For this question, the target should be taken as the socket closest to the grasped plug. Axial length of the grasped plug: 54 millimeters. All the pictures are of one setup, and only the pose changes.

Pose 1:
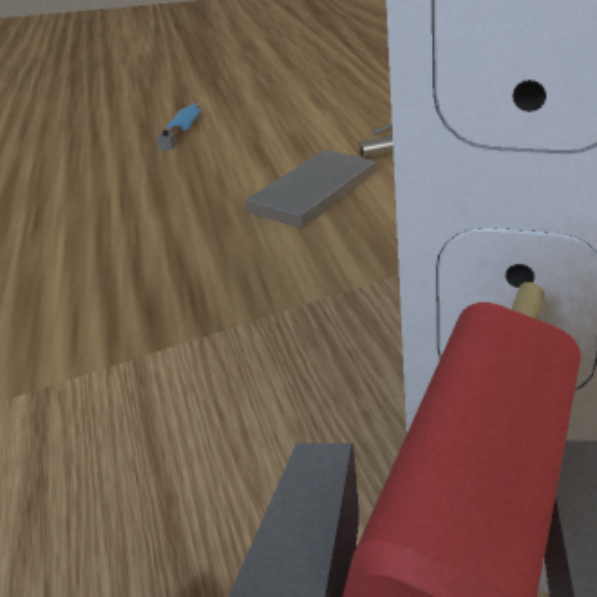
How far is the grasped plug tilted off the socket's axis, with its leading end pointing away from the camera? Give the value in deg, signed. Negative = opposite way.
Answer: -2

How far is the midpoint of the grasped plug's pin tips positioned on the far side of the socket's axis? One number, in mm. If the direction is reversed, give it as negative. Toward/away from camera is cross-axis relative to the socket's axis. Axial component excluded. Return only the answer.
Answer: -5.0

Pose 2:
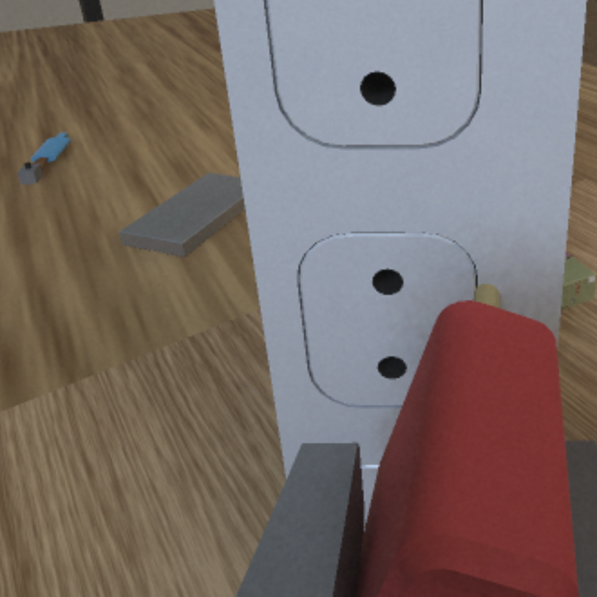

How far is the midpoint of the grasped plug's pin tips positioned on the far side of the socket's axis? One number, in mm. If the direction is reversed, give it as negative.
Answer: -0.9

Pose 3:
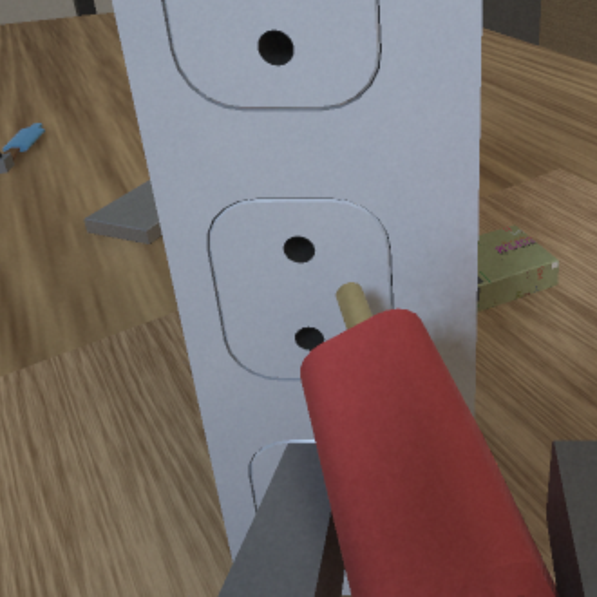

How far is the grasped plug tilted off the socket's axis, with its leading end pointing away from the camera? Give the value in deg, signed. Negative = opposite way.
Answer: -1

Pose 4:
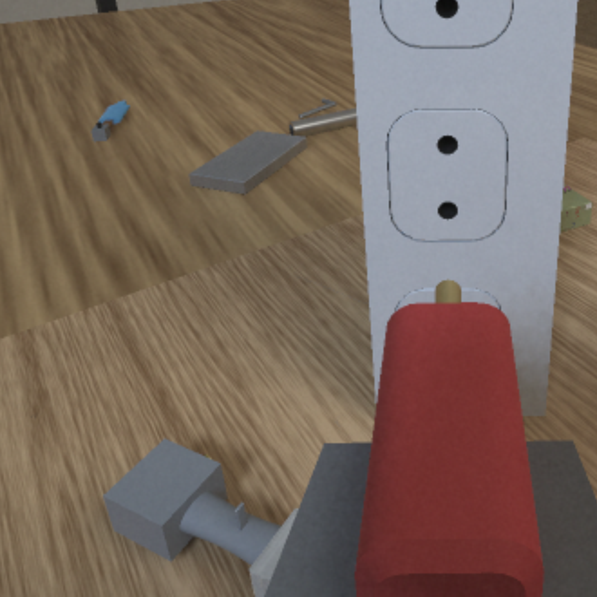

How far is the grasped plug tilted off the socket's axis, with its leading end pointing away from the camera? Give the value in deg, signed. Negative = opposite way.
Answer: 0

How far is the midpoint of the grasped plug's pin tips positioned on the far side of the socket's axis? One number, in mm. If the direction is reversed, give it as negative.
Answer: 0.0

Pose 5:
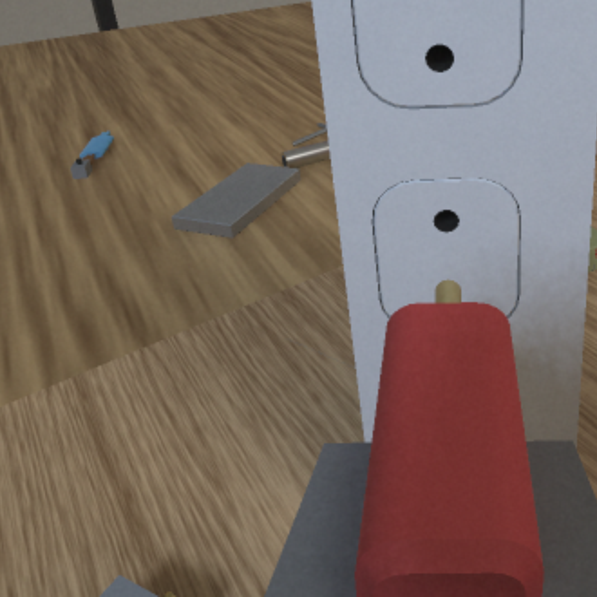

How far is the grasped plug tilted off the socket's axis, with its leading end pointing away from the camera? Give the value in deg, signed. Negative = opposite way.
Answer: 0

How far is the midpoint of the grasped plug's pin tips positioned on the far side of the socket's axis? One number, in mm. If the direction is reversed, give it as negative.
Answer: -2.7

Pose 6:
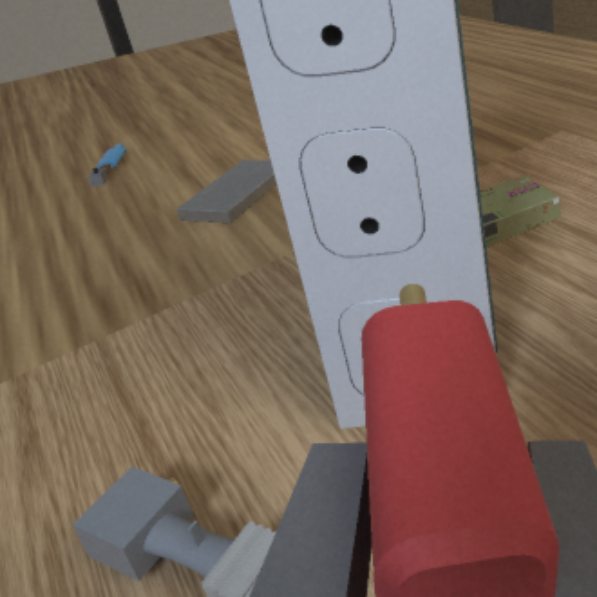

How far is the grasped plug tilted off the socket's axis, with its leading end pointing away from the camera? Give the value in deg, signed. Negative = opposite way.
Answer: 3

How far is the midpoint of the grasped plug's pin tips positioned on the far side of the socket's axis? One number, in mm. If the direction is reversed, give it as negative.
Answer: -9.7

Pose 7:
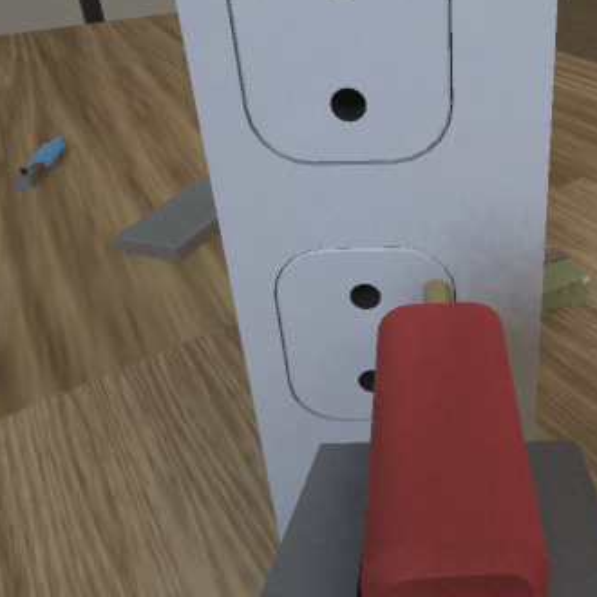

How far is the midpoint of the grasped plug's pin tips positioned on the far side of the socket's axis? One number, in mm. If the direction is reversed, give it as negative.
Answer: -3.8

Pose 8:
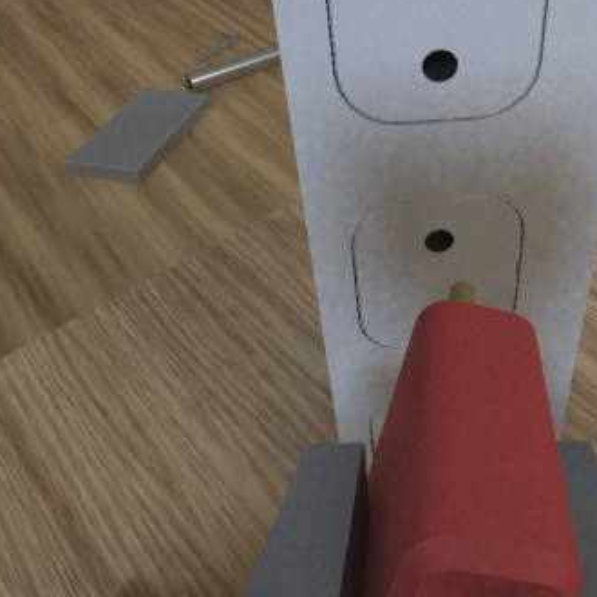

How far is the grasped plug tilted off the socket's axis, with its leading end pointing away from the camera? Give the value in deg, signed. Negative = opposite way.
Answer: 12

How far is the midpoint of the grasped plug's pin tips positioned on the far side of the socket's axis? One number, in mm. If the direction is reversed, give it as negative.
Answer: 1.9
